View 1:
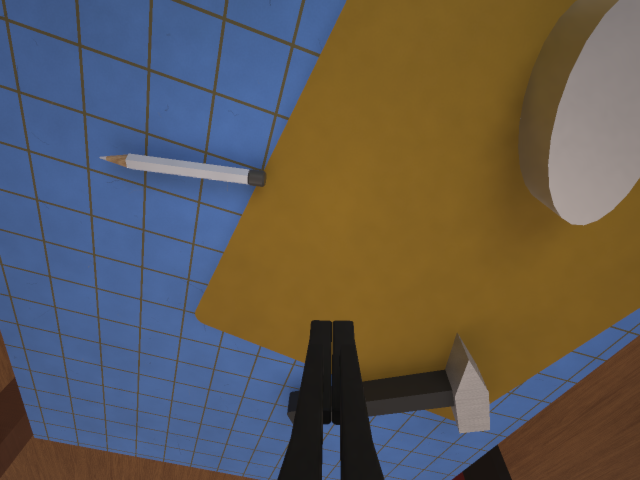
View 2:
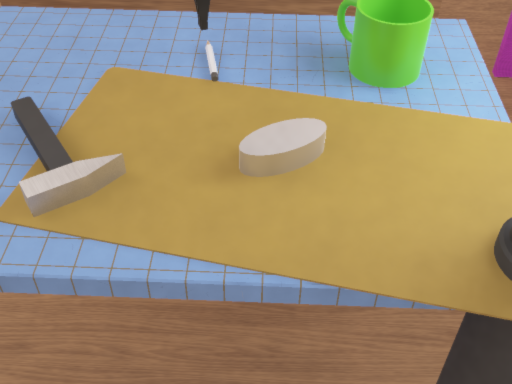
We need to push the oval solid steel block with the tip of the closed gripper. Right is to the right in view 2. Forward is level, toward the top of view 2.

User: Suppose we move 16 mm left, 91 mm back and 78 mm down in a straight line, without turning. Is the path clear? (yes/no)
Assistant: yes
